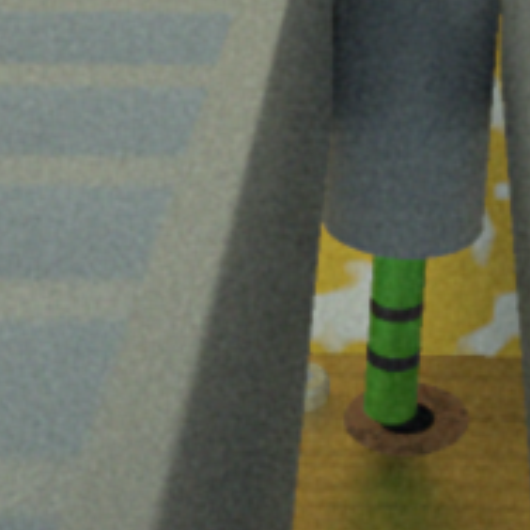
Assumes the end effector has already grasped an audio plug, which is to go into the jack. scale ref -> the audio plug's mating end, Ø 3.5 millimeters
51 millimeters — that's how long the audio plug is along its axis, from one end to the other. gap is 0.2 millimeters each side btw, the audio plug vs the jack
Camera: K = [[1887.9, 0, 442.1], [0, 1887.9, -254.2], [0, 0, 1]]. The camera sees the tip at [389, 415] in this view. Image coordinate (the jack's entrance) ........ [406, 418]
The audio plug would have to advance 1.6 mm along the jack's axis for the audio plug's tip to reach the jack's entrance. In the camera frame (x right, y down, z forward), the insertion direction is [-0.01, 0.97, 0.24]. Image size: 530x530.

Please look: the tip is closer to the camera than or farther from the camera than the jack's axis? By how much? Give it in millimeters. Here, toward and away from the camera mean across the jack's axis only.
2.1 mm closer
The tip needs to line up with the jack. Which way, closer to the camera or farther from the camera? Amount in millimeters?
2.1 mm farther
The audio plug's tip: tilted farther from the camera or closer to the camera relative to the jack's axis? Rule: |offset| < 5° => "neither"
neither
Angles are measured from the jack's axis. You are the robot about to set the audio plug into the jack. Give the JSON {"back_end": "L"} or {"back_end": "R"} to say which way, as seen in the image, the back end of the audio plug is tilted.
{"back_end": "R"}
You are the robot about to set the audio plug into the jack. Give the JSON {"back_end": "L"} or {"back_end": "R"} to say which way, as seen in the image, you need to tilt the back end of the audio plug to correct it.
{"back_end": "L"}
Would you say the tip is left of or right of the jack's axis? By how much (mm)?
1.1 mm left
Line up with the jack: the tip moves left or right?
right
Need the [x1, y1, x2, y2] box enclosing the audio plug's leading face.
[371, 405, 407, 425]
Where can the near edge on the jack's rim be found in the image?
[406, 435]
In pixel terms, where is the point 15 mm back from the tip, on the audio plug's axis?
[403, 205]
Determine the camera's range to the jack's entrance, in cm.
13.5 cm
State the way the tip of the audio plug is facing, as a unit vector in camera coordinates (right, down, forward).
[-0.07, 0.97, 0.21]
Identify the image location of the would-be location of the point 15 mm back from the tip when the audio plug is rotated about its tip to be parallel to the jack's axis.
[390, 207]
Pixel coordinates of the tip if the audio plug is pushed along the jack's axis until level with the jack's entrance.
[389, 437]
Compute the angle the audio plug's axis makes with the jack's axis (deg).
3
